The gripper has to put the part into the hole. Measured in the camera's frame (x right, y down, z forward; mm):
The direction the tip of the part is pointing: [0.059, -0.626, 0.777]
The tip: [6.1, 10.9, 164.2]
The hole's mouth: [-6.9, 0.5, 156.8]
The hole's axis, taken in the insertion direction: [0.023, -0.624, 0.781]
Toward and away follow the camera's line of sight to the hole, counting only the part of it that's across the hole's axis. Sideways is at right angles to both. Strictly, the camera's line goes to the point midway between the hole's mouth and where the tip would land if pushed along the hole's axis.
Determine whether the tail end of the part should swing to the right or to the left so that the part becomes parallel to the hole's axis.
Right
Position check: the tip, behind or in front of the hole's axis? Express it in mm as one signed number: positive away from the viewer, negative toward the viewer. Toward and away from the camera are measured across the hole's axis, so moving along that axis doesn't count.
+12.4
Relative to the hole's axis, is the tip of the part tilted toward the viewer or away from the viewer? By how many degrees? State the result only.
0°
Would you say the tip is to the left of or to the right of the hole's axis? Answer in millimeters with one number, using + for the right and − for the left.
+13.4
